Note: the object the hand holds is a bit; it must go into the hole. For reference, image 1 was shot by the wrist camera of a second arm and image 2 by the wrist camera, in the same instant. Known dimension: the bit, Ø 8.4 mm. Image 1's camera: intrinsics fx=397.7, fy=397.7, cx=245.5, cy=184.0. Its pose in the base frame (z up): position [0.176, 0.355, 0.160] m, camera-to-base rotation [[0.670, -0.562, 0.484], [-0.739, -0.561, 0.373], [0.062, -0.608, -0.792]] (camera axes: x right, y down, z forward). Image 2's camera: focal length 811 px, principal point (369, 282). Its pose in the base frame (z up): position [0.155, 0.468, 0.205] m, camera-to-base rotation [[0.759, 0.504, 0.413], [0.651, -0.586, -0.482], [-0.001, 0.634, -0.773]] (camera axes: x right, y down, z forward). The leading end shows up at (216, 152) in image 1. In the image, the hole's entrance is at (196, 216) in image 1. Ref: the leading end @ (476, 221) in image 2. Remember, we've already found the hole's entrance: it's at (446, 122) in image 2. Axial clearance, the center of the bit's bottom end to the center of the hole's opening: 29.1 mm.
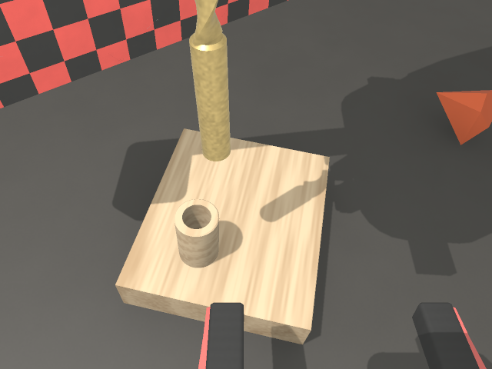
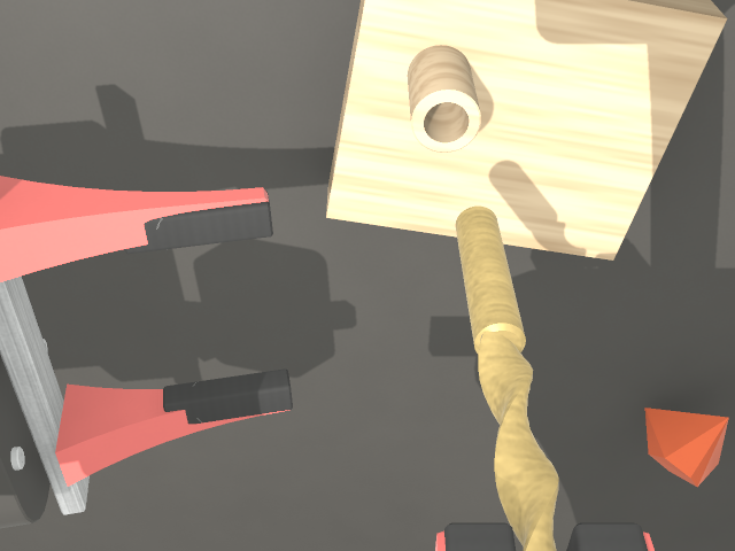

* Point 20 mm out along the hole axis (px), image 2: (453, 170)
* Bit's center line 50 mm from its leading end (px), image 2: (510, 398)
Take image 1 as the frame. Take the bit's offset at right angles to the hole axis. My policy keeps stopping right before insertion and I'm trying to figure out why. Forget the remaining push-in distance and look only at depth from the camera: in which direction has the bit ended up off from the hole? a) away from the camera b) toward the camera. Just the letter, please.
a
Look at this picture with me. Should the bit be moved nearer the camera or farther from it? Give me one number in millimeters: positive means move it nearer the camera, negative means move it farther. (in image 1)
+3.5 mm
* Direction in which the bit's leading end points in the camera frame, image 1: [-0.01, 0.61, 0.79]
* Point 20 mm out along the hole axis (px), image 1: (194, 181)
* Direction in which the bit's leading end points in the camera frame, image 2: [0.00, -0.59, 0.81]
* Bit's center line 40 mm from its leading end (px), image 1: (207, 28)
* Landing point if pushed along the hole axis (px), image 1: (216, 207)
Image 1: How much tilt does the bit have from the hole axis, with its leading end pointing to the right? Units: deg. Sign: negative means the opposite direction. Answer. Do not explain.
3.2
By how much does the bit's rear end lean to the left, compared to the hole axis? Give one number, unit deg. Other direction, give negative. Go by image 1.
3.2
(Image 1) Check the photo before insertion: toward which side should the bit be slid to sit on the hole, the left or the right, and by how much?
The left, 6.9 mm
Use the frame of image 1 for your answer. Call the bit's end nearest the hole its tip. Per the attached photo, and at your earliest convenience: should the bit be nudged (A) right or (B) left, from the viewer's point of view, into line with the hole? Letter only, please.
B
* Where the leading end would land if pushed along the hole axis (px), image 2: (463, 148)
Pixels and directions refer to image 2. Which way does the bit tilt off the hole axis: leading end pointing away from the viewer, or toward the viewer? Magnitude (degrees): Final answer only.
Away, 3.1 degrees
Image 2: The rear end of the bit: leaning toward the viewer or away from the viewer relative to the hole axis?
Toward
